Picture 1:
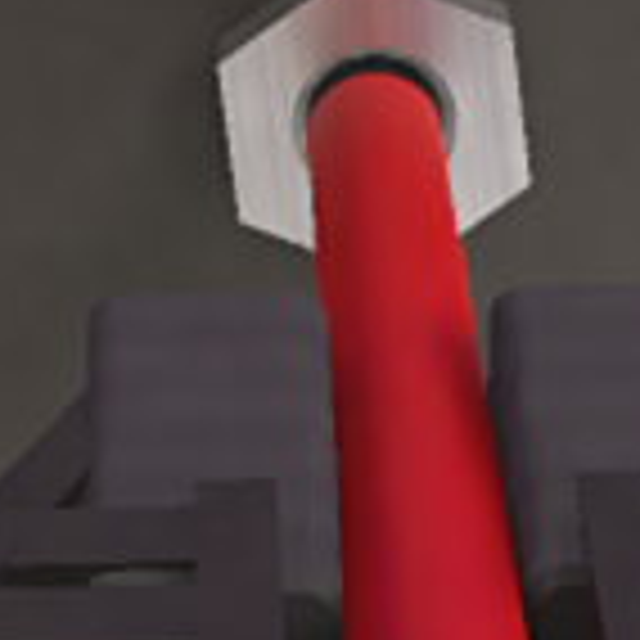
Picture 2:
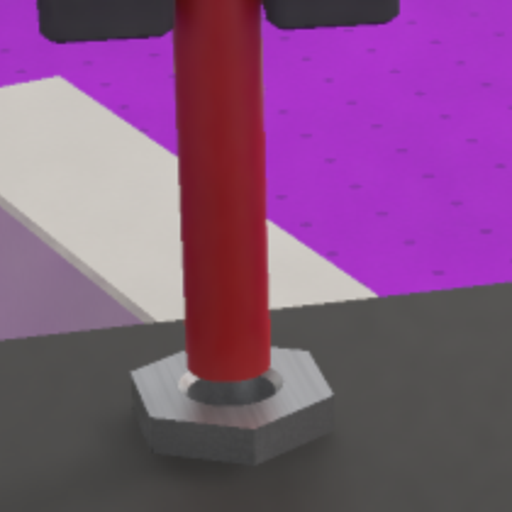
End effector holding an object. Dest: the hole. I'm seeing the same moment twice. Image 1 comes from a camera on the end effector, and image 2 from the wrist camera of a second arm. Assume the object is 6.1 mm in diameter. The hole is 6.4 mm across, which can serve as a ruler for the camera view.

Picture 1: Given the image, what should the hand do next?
It's lined up and straight, so push it straight in.

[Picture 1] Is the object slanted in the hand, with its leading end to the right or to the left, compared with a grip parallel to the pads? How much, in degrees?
0 degrees

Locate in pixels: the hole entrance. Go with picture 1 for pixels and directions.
(374, 125)

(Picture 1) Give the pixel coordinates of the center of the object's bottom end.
(374, 137)

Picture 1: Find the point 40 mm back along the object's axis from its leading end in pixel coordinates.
(429, 596)

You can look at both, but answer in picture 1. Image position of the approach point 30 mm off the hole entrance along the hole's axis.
(413, 439)

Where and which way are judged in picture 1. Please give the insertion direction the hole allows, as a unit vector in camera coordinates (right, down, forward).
[-0.02, -0.24, 0.97]

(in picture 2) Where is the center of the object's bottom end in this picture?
(228, 364)

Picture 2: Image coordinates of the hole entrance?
(231, 383)

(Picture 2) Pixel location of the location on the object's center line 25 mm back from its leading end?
(217, 24)

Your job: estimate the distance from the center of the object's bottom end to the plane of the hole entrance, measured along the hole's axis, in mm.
2 mm

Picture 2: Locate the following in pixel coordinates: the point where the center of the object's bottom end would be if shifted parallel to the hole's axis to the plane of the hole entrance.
(229, 383)

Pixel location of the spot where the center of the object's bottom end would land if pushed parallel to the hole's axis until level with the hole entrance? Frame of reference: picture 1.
(372, 124)
